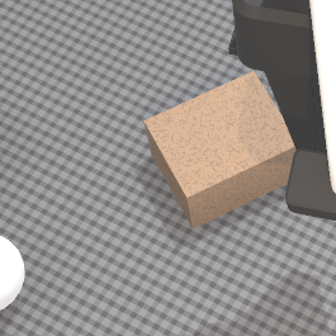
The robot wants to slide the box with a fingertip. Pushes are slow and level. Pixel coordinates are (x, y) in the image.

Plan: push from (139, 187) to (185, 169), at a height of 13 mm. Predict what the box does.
It slides along with almost no turn.
